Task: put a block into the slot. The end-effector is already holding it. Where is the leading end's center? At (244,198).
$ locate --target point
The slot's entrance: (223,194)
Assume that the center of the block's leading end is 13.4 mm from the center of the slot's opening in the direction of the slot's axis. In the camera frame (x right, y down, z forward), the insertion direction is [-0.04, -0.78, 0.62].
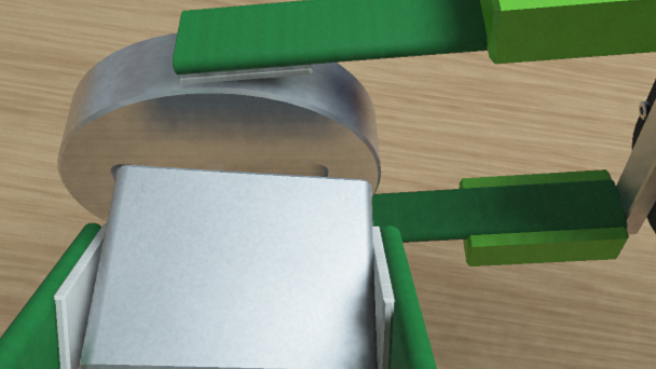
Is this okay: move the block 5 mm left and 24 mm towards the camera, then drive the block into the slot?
No. That move goes the wrong way. Swing the block's back end 6° towards the camera, pivoting on its leading end. Roll it 4° counterclockwise, as seen from its back end. Move the block 5 mm left and 24 mm away from the camera. Then slide it straight in.
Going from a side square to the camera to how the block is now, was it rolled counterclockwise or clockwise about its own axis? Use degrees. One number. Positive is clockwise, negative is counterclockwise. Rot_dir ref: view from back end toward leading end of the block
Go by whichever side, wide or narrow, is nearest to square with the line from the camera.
1
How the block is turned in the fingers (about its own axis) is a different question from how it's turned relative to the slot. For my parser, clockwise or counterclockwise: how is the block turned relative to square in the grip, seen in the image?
clockwise
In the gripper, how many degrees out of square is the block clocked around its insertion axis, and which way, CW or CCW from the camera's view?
7° CW
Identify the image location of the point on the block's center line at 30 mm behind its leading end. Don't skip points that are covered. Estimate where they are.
(233,352)
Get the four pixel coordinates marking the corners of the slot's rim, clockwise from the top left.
(108,163), (329,164), (321,220), (129,222)
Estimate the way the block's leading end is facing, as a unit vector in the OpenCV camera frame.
[0.00, -0.84, 0.55]
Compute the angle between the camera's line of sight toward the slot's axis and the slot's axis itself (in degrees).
62°
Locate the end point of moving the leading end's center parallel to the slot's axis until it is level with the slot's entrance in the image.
(247,144)
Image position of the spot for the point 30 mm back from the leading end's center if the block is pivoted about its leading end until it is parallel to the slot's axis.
(238,348)
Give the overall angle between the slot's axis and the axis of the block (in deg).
6°
